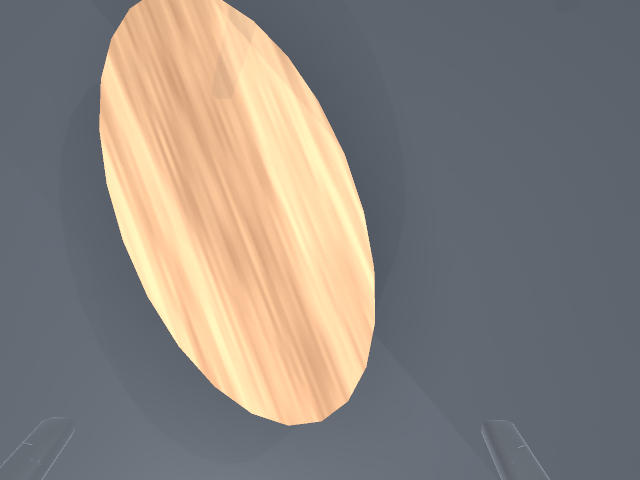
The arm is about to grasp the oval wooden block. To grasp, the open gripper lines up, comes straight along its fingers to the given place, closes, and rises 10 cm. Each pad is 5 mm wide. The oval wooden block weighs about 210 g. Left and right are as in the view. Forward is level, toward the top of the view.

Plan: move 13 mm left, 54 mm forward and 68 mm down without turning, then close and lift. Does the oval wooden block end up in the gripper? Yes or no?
No

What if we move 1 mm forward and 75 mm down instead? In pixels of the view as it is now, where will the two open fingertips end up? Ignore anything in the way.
(174, 366) and (417, 367)
